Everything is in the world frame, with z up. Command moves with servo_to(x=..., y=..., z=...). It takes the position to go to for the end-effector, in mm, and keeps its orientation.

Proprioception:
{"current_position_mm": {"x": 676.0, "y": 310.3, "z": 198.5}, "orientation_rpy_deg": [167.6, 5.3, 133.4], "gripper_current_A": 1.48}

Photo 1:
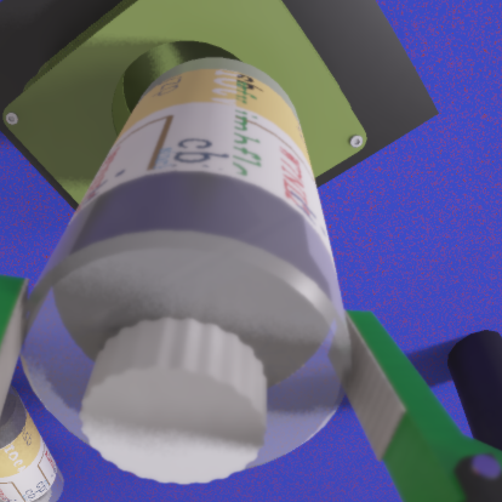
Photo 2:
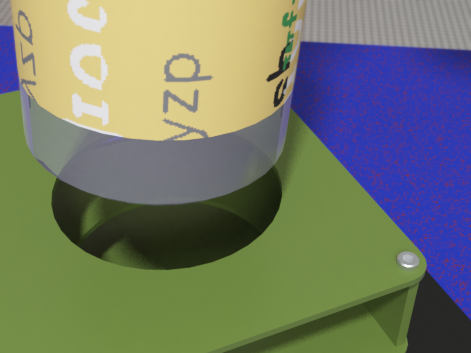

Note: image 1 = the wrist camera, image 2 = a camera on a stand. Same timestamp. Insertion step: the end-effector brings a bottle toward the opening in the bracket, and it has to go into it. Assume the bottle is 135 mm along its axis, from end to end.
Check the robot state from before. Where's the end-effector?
{"x": 676.0, "y": 310.3, "z": 198.5}
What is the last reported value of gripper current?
1.48 A
